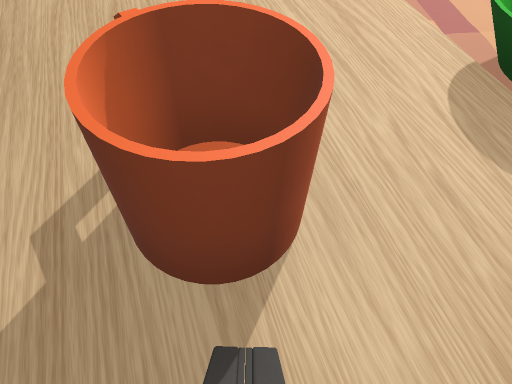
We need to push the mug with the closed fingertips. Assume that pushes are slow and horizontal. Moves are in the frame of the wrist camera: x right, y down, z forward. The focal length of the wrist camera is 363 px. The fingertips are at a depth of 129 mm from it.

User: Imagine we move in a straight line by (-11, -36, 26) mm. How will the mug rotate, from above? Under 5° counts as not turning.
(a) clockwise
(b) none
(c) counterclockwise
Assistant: b
